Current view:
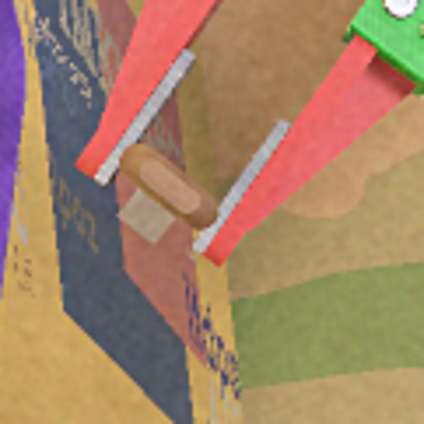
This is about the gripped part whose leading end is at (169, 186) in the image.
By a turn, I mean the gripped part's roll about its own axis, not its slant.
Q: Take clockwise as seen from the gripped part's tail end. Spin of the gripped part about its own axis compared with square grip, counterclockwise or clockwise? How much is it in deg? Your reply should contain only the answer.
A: Counterclockwise, 3°
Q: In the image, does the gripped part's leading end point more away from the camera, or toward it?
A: Toward
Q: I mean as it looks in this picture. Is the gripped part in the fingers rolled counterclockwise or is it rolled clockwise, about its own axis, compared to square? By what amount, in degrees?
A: Clockwise, 3°
